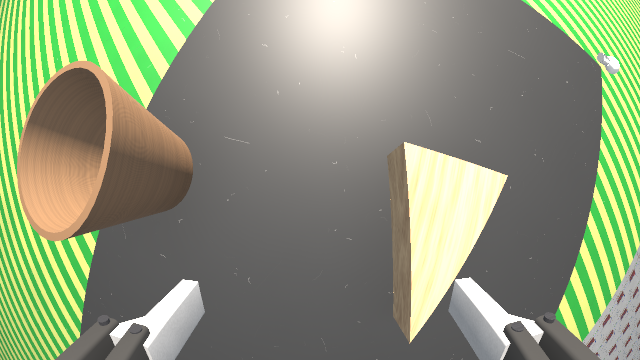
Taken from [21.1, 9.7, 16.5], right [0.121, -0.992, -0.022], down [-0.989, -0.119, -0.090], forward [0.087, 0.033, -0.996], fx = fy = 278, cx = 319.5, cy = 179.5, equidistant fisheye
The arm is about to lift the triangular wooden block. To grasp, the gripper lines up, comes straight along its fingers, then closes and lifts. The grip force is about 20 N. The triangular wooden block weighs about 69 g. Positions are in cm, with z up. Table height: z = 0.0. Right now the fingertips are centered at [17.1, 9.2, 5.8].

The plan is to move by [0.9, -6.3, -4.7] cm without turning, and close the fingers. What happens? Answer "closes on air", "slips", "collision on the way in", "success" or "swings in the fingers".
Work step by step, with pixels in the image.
Open fingertips: [344, 274] and [505, 260]
Their height above the table: 1.0 cm
Way in: clear.
The fingers overlap it by 3.1 cm from their tips.
Width at the pads: 2.5 cm
Once gripped, the pads press on it about 20° from head-on.
Weight: about 69 g
Center of mass: [433, 220]
The pads can hold that.
Answer: success

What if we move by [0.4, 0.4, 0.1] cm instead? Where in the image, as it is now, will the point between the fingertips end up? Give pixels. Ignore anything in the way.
[318, 296]

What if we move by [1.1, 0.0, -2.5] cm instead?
[329, 266]

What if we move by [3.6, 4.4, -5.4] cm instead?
[260, 203]
